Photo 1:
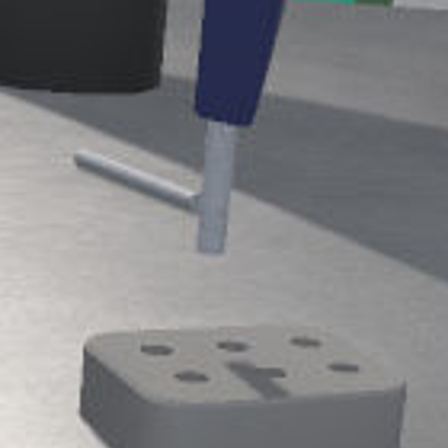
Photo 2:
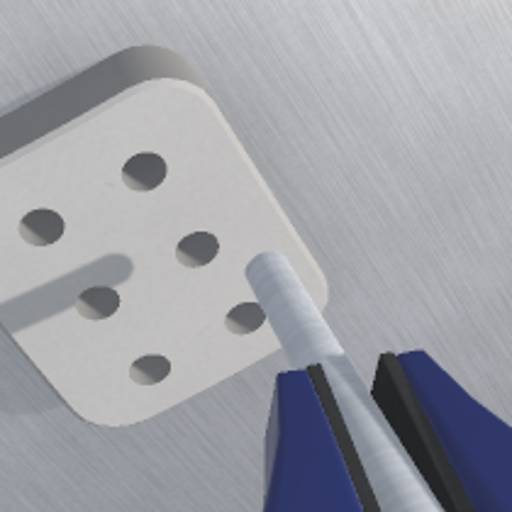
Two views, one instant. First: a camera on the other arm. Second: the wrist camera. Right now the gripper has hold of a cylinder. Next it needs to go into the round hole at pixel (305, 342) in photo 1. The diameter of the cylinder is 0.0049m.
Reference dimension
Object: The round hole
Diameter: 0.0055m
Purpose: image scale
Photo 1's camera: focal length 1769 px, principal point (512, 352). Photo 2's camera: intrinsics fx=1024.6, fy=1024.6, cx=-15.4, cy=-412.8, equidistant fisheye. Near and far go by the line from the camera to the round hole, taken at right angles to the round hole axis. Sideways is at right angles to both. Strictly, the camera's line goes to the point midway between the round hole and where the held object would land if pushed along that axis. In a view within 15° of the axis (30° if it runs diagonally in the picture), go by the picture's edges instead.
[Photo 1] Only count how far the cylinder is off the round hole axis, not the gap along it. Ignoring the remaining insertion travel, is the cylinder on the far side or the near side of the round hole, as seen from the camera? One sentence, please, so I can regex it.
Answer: It is on the near side.
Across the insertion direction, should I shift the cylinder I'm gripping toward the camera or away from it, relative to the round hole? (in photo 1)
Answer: I should shift it away from the camera.
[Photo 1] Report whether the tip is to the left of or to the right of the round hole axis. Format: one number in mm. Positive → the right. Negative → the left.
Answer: -18
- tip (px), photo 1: (210, 251)
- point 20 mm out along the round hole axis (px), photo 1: (318, 233)
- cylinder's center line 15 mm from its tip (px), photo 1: (218, 165)
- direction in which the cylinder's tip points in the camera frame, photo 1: [-0.15, 0.95, 0.28]
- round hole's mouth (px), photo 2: (245, 318)
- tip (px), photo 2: (266, 268)
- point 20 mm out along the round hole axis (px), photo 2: (289, 407)
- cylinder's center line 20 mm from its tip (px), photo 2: (324, 370)
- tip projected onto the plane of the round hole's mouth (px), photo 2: (232, 208)
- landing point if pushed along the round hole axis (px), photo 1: (202, 335)
